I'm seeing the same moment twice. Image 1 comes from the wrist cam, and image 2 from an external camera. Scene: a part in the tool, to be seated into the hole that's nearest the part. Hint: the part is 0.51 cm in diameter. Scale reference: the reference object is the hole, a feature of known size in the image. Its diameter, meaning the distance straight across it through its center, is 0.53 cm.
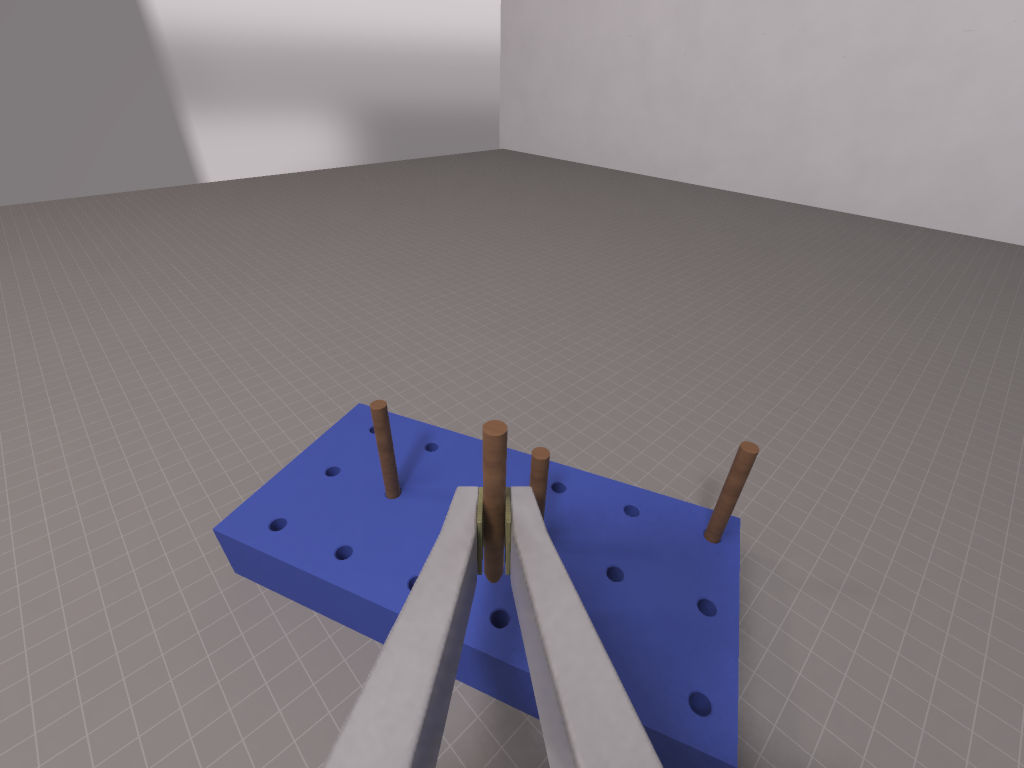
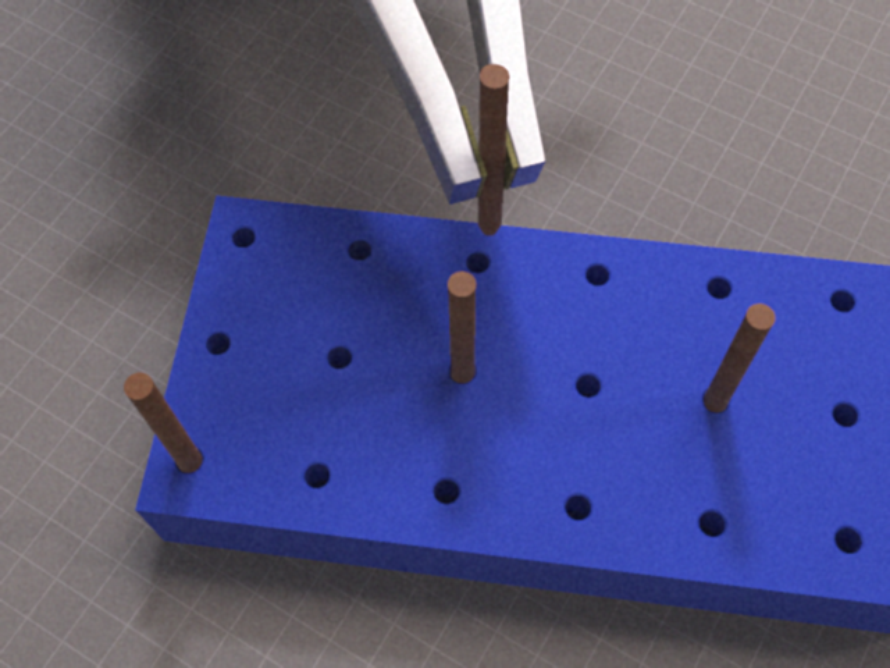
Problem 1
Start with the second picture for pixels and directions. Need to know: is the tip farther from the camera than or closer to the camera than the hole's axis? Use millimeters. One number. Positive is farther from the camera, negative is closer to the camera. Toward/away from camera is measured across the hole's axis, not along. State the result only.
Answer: -1.2
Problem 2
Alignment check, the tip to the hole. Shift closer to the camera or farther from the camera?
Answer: farther
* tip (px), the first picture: [493, 577]
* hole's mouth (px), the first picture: [500, 618]
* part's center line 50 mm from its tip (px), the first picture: [494, 429]
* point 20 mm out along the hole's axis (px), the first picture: [500, 575]
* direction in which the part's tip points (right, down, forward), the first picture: [-0.03, 0.83, 0.56]
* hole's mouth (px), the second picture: [477, 261]
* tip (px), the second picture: [489, 229]
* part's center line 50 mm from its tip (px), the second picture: [494, 77]
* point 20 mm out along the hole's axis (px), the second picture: [478, 214]
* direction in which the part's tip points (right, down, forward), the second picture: [0.02, 0.42, 0.91]
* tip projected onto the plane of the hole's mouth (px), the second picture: [488, 267]
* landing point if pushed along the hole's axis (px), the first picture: [493, 611]
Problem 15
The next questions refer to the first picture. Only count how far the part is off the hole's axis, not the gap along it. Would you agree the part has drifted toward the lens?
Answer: No
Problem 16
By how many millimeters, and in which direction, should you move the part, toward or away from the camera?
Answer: 1.9 mm toward the camera
